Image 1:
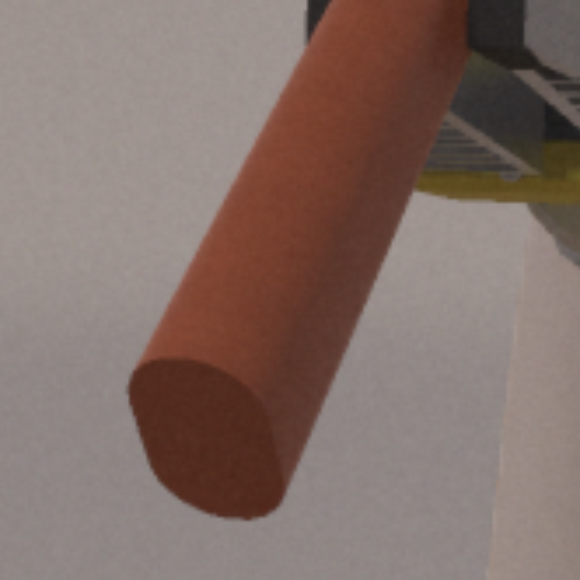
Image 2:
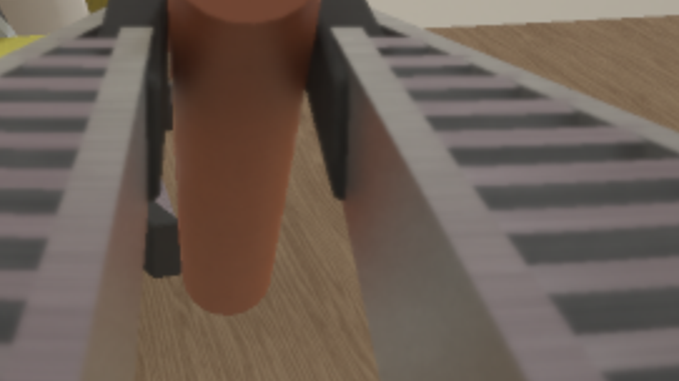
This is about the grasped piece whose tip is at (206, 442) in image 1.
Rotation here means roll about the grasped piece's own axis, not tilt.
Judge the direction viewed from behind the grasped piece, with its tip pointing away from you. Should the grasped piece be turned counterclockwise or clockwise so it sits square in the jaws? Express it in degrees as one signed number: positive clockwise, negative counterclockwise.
5
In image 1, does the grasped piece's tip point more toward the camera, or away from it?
Toward
